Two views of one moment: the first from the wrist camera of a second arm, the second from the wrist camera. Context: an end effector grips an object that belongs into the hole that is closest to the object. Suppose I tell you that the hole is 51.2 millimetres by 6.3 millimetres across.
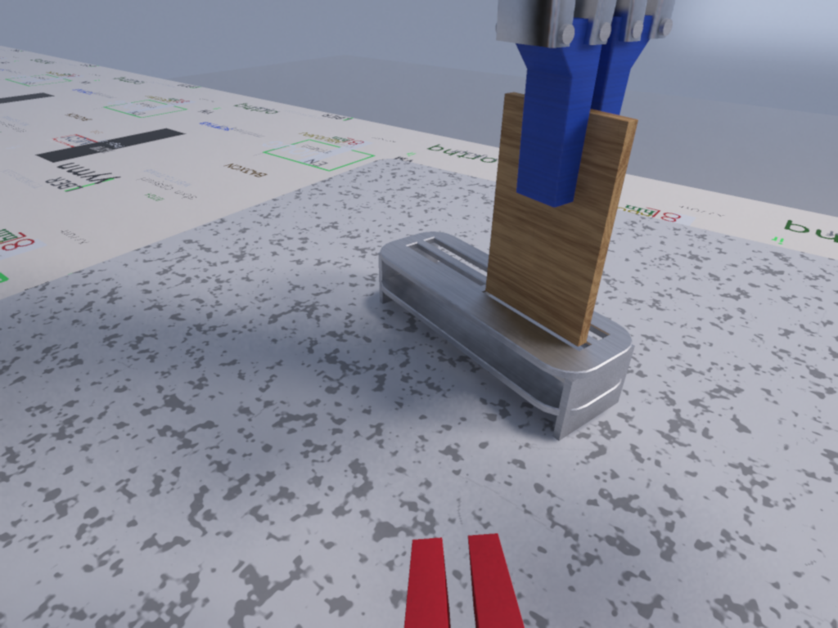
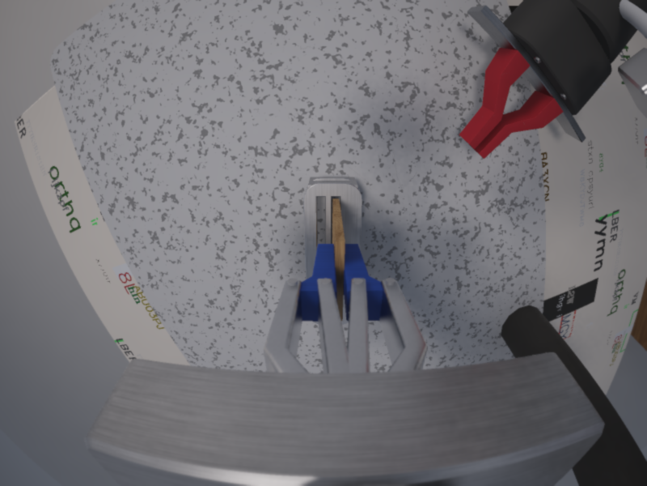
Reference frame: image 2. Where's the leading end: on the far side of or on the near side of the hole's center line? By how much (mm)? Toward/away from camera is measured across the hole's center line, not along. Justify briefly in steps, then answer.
Image 2: leading end at [335, 230], hole at [335, 229]
Image 1: leading end at [531, 315], hole at [532, 316]
Let g be the gap along the axis, d the offset away from image 2's camera, and s the offset to the right in image 2
s ≈ 0.0 mm
In image 2 it looks 0.5 mm out along the axis: 0.36 g + 0.93 d = 0.5
In image 1 it looks 0.3 mm out along the axis: 0.85 g + 0.29 d - 0.44 s = 0.3
Solving: g = 0.2 mm, d = 0.5 mm
Final answer: 0.5 mm to the far side
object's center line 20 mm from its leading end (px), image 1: [539, 270]
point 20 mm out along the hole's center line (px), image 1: [539, 271]
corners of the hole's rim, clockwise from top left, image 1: [483, 291], [493, 287], [590, 344], [579, 350]
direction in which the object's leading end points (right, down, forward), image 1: [-0.01, 0.84, 0.55]
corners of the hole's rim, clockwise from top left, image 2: [331, 196], [340, 196], [339, 259], [331, 259]
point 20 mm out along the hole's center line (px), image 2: [336, 239]
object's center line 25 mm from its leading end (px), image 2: [336, 243]
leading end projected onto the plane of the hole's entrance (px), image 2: [335, 230]
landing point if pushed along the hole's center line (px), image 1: [531, 315]
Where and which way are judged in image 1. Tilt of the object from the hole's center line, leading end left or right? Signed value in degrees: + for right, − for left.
0
